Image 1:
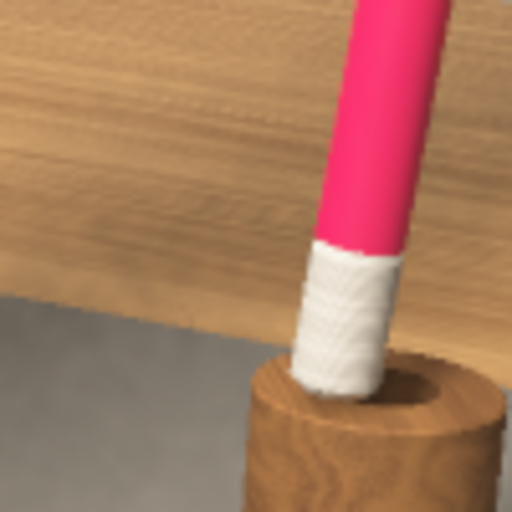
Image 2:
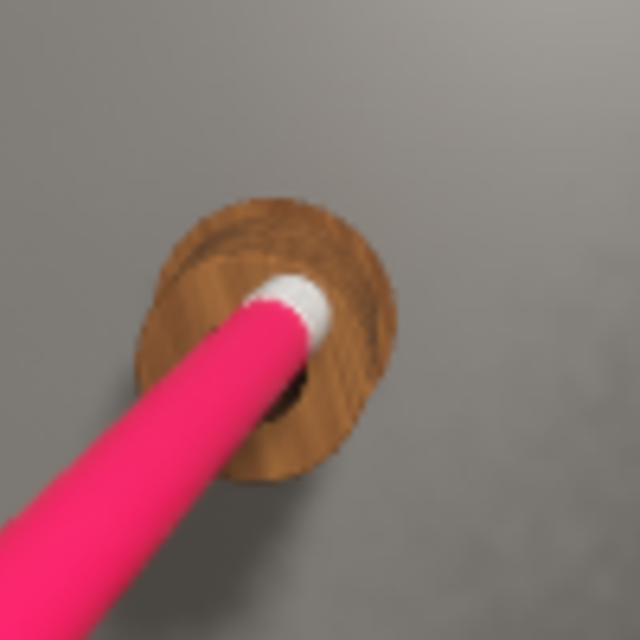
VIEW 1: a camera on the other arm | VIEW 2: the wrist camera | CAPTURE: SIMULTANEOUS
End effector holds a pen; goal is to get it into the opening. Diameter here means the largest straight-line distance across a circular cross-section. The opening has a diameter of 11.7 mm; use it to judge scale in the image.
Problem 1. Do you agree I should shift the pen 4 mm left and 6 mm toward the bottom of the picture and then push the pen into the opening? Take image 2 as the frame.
Not yet. Swing the pen's tail end 5° right, pivoting on its leading end. Then make that move, and slide it straight in.
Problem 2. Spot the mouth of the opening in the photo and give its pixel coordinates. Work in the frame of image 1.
[380, 386]
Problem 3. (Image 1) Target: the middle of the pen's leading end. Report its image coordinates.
[333, 387]
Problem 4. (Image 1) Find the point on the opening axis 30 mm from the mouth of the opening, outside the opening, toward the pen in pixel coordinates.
[408, 81]
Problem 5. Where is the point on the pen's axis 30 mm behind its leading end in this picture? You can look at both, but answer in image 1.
[390, 78]
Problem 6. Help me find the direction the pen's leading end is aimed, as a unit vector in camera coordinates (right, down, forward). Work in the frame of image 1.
[-0.16, 0.94, 0.30]
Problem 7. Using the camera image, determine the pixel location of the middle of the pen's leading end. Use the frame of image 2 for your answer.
[291, 314]
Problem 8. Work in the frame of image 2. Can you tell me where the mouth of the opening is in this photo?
[251, 370]
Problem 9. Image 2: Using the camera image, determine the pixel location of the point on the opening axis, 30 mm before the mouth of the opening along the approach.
[222, 436]
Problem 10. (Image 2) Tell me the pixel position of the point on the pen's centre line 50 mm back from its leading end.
[192, 421]
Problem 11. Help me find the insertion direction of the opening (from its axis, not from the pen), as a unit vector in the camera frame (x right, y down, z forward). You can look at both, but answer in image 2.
[-0.09, 0.00, 1.00]
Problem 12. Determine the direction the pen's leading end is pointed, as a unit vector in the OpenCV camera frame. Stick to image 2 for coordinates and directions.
[0.00, 0.00, 1.00]
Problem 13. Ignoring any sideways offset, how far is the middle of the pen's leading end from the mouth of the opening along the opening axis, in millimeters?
2 mm
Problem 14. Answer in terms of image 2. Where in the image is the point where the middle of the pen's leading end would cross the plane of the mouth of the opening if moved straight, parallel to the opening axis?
[292, 311]
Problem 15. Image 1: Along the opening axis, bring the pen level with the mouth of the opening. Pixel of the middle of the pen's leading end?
[331, 403]
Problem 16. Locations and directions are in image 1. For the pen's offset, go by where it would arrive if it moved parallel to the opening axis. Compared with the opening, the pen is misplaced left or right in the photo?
Left
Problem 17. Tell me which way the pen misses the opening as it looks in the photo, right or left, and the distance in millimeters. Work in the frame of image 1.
Left, 4 millimeters
